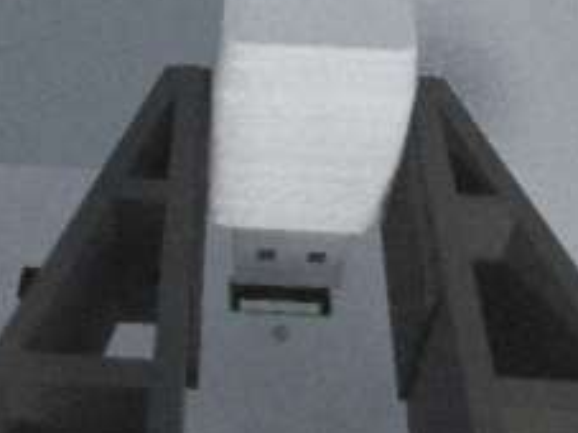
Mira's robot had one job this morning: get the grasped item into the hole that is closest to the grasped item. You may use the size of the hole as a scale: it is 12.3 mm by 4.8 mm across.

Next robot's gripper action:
Move the grasped item 5.4 mm further from the camera. Then guide it straight in.
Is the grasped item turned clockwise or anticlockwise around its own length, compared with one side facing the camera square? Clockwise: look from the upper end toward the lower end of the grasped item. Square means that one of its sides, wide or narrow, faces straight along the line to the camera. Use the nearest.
anticlockwise
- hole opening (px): (280, 296)
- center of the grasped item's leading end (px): (286, 270)
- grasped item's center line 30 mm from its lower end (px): (311, 78)
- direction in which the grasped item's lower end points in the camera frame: [-0.02, 0.75, 0.66]
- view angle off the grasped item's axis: 35°
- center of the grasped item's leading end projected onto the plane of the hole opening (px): (278, 335)
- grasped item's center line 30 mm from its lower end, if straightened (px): (311, 78)
